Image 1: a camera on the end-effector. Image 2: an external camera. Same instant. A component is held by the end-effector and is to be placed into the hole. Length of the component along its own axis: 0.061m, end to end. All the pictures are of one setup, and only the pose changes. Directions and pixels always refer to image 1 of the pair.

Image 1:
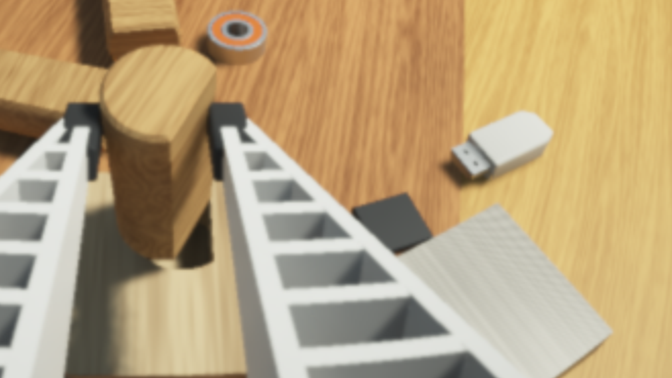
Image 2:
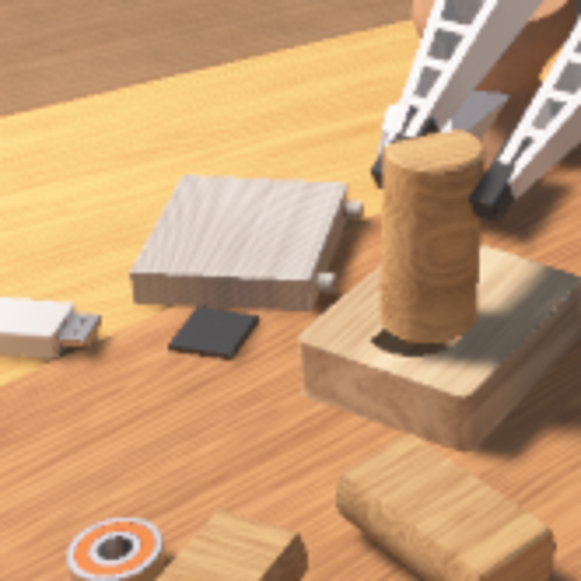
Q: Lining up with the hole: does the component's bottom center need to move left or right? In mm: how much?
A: 4.6 mm right
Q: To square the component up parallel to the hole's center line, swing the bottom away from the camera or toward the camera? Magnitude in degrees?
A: 6 degrees toward
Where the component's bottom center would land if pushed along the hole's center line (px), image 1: [167, 227]

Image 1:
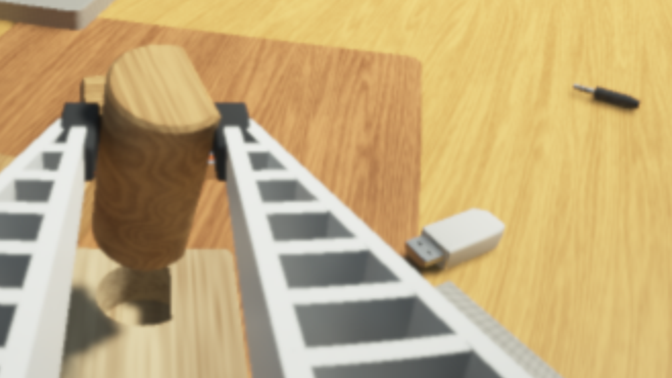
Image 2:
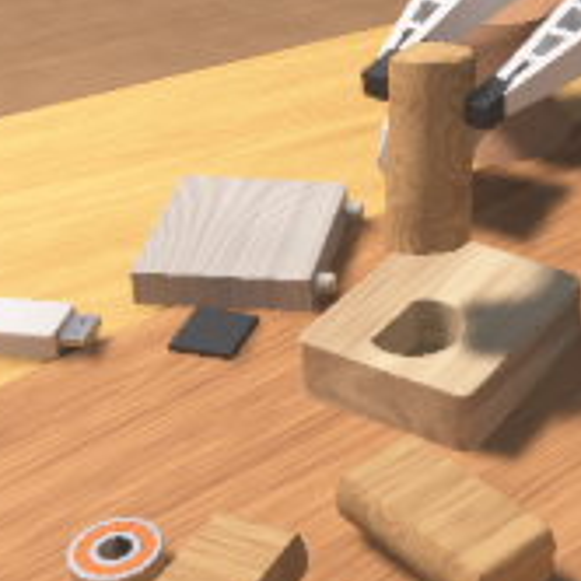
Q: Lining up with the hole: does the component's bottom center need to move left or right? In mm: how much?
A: 0.2 mm right
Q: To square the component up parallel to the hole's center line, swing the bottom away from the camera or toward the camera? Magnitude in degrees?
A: 17 degrees toward
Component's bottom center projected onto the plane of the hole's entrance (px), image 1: [143, 302]
